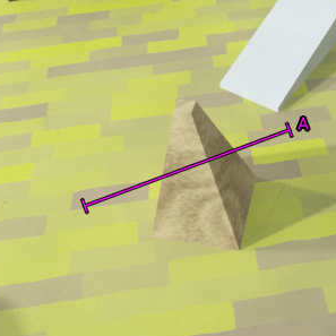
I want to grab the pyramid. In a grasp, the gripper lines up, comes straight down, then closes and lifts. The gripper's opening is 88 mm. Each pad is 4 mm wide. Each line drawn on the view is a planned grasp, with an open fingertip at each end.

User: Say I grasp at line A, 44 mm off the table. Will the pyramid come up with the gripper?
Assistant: No
